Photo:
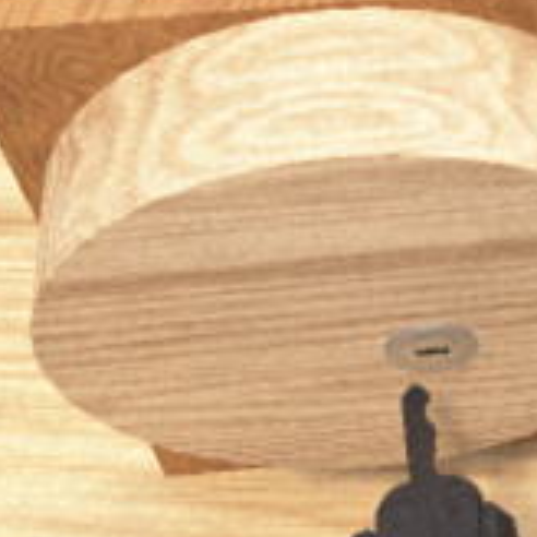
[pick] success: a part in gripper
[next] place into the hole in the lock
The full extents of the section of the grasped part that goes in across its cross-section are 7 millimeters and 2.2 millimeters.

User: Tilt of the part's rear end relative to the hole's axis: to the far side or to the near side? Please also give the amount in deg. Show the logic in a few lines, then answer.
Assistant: If it were straight, the part would be seen about 65° from end-on
It's seen about 54° from end-on
Its rear end leans 65 - 54 = 11° to the near side, so its tip points to the far side
Final answer: Near side, 11°
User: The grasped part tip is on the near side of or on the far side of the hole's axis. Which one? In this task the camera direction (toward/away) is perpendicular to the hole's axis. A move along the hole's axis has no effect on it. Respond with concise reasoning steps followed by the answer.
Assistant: Tip at (415, 387), hole at (431, 351)
Gap along the axis ≈ 6.6 mm
Pushed straight in, it lands at (413, 360)
Its miss has a component of 7.1 px to the far side
Scale that way ≈ 2.02 px/mm
Offset = 7.1 / 2.02 = 3.5 mm
Final answer: Far side
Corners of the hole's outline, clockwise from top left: (414, 350), (448, 347), (448, 352), (415, 355)
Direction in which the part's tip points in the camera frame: [-0.12, -0.70, 0.70]
